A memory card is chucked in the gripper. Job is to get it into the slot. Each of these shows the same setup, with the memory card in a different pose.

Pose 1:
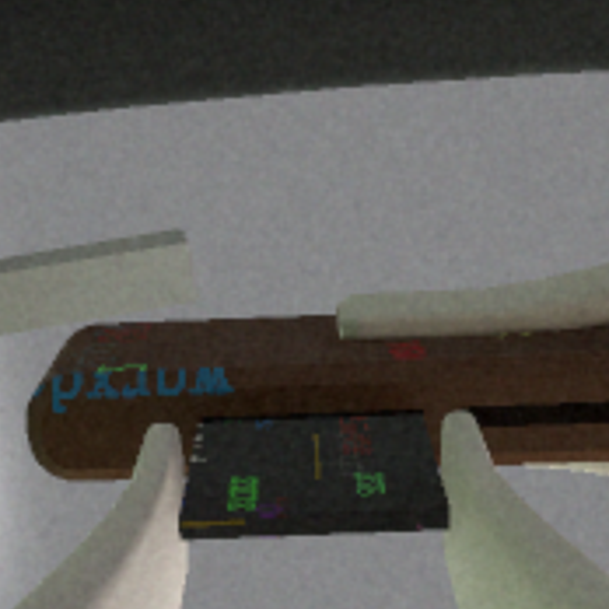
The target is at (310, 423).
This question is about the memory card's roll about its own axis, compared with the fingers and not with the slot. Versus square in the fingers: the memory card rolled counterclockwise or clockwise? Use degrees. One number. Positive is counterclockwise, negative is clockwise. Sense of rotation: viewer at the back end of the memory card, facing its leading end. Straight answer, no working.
0
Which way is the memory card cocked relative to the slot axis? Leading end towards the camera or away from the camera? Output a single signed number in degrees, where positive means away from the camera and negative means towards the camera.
0
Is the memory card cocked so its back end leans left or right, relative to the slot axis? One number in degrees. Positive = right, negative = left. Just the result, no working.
0
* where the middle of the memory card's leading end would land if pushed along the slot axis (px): (310, 423)
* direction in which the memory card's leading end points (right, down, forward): [-0.01, -0.29, 0.96]
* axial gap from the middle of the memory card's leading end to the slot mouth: 1.7 mm

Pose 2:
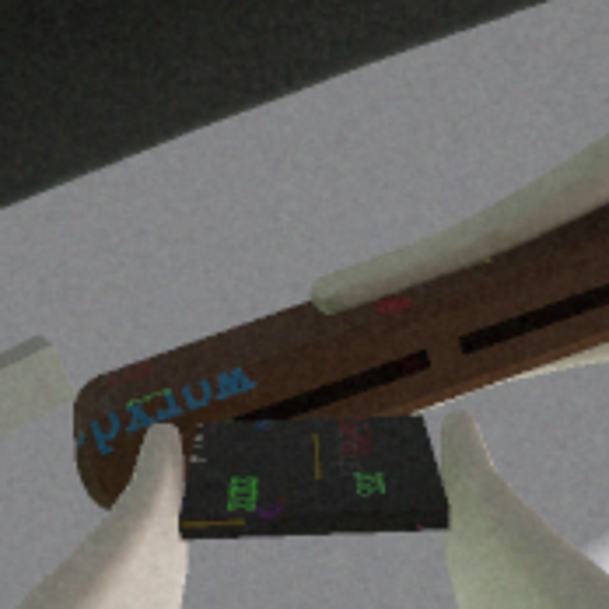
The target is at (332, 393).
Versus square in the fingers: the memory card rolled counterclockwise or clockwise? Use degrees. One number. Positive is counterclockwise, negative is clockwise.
0
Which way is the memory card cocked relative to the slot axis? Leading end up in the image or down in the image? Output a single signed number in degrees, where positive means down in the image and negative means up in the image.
-3
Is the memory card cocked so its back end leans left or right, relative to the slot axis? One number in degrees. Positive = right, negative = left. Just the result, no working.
-8
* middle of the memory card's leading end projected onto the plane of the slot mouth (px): (290, 398)
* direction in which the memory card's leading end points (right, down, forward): [-0.01, -0.29, 0.96]
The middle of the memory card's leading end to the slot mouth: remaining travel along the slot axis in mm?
Unclear from nearly end-on: roughly 10 to 30 mm. A side view would settle it.

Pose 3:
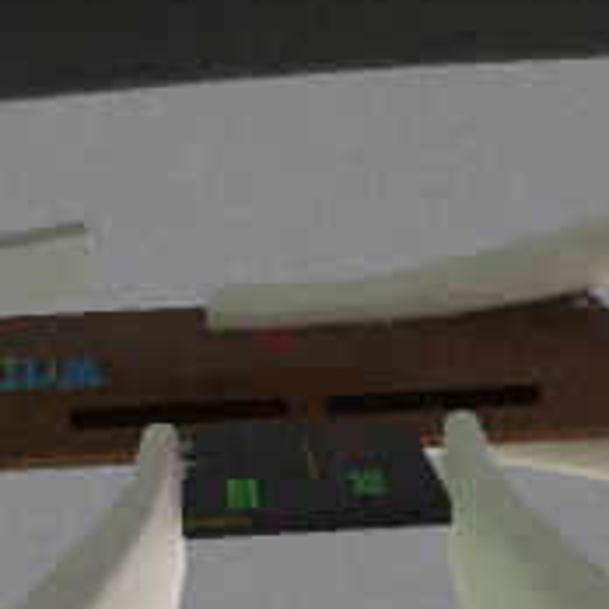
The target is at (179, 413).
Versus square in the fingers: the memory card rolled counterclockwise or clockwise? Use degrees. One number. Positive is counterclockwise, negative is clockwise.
0
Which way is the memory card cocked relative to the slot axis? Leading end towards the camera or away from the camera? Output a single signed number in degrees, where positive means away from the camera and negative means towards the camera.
2
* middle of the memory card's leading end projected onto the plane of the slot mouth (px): (293, 418)
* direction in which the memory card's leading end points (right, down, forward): [-0.07, -0.26, 0.96]
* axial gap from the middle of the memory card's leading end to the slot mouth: 6.4 mm

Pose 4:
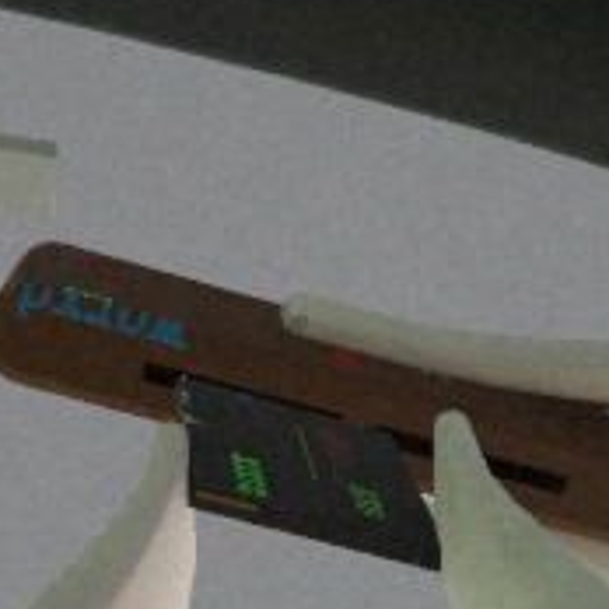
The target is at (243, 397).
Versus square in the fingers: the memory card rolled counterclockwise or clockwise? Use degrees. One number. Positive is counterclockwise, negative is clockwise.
-21
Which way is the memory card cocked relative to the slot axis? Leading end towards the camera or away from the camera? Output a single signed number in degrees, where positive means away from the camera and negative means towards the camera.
-3
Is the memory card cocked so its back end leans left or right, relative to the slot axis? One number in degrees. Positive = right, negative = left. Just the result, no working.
4
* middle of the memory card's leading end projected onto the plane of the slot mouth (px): (278, 372)
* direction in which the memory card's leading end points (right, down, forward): [-0.12, -0.35, 0.93]
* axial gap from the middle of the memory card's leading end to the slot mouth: 17.2 mm

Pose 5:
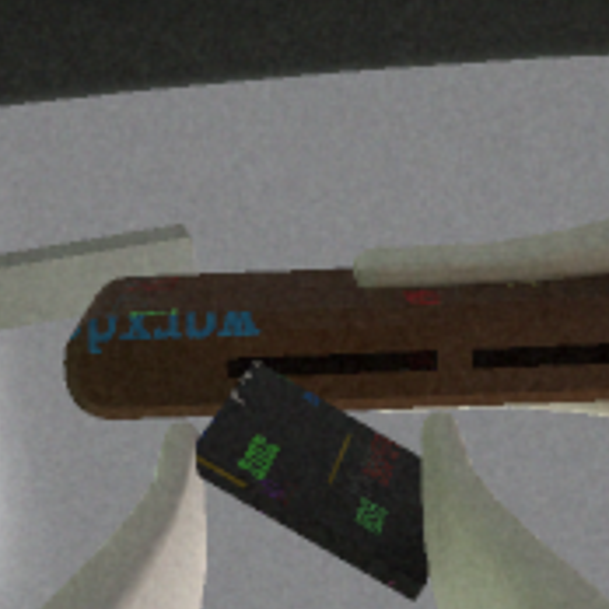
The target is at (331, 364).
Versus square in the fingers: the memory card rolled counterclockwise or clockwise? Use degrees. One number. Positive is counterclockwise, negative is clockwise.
-31
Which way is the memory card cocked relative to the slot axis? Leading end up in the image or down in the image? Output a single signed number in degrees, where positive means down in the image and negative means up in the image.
-1
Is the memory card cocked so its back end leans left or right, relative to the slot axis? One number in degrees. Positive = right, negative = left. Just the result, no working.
-9
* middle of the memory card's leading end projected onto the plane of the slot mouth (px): (343, 391)
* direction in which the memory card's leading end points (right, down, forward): [0.15, -0.30, 0.94]
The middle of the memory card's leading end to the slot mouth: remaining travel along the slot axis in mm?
Unclear from nearly end-on: roughly 9 to 28 mm. A side view would settle it.

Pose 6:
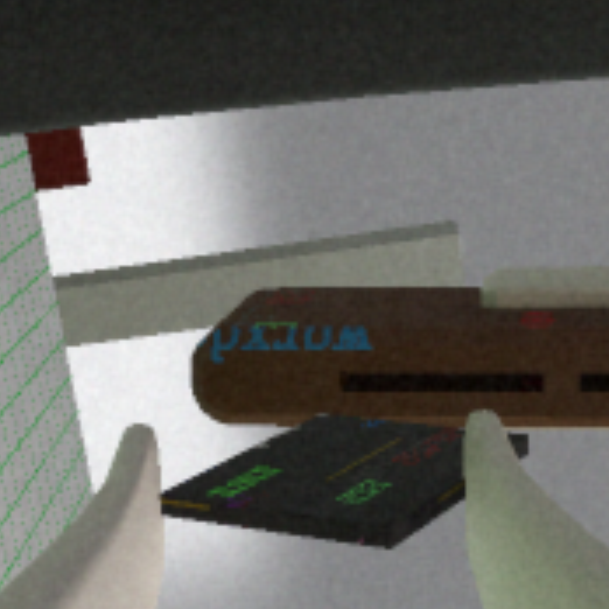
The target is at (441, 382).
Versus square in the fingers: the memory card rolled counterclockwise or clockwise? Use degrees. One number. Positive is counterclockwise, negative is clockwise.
0
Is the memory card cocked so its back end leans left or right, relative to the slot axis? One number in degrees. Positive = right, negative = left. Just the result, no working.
-19
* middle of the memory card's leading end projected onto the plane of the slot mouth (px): (441, 382)
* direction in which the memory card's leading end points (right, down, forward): [0.49, -0.26, 0.83]
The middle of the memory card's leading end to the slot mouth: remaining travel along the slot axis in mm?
Unclear from nearly end-on: roughly 17 to 37 mm. A side view would settle it.

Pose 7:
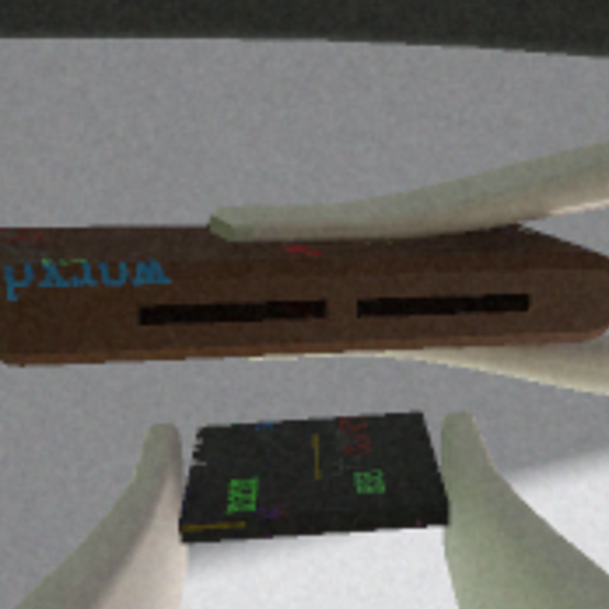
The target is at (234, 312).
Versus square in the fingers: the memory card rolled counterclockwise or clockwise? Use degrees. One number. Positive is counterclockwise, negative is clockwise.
2
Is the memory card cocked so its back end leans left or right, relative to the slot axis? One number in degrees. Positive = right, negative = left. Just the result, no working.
-19
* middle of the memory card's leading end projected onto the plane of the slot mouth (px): (230, 363)
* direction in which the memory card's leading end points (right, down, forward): [-0.01, -0.29, 0.96]
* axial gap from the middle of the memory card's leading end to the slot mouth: 29.4 mm

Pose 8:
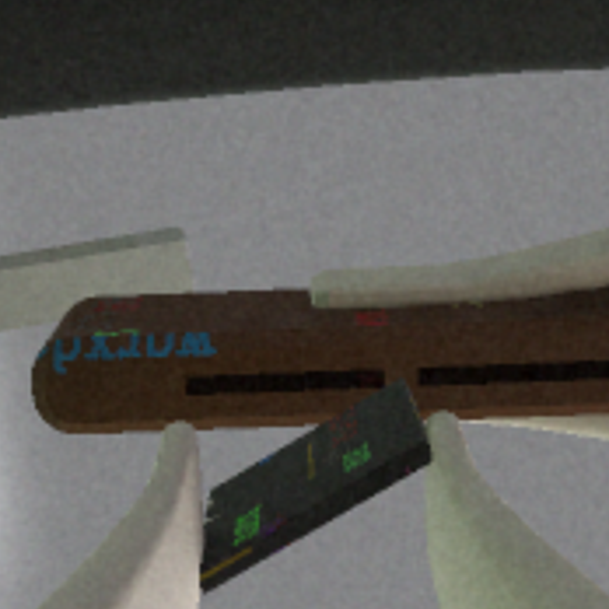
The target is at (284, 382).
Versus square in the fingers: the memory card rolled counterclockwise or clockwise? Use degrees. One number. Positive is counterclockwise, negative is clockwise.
29
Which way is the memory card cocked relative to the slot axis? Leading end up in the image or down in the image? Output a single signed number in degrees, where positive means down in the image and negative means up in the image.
4
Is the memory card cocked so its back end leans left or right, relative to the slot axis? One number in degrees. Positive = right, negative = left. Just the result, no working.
0
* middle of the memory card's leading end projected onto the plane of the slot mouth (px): (308, 387)
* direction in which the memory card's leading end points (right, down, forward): [-0.01, -0.23, 0.97]
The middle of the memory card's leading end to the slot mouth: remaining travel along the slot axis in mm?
Unclear from nearly end-on: roughly 18 to 38 mm. A side view would settle it.
